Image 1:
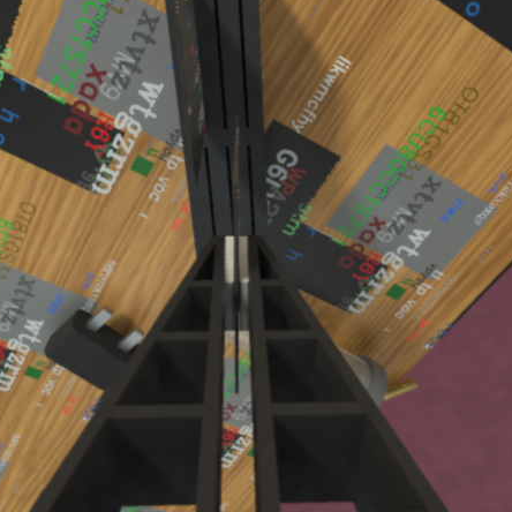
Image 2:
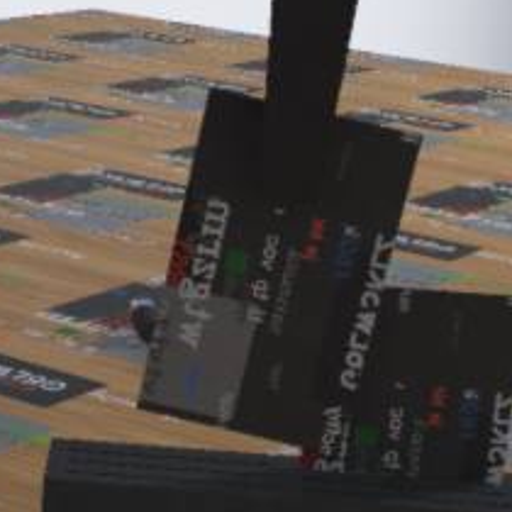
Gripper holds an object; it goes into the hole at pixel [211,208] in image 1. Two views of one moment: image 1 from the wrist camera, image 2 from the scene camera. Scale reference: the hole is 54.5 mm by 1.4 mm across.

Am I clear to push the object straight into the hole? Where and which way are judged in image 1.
Not yet. Swing the object's rear end 8° away from the camera, pivoting on its tip. Twist it 3° counterclockwise, as seen from its rear end. Move the object 10.0 mm left and 17.6 mm away from the camera. Then slide it straight in.
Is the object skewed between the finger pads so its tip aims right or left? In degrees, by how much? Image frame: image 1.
0°
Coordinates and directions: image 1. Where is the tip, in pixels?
(237, 184)
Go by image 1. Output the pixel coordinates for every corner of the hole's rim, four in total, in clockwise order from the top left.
(204, 149), (207, 149), (218, 260), (215, 260)
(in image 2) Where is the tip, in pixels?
(236, 432)
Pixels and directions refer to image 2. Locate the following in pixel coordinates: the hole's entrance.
(170, 457)
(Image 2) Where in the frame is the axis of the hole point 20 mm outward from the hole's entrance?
(176, 386)
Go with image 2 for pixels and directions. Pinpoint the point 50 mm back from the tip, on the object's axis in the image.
(281, 249)
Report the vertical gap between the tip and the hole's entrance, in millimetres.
12.7 mm
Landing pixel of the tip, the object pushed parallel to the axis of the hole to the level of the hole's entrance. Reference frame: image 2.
(232, 477)
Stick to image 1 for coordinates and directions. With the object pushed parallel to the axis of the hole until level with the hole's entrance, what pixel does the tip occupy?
(237, 170)
